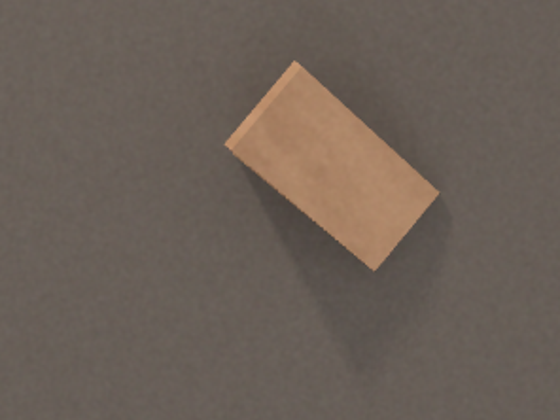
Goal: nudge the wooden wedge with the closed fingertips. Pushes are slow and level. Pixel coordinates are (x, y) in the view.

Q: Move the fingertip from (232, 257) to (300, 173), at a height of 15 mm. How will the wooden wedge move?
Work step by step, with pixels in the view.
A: In the view, it goes mostly up.
The center of mass is at (317, 155).
The push's line passes through the center of mass.
Pushing up, through the center of mass, slides it with almost no turn.
Answer: It slides along with almost no turn.
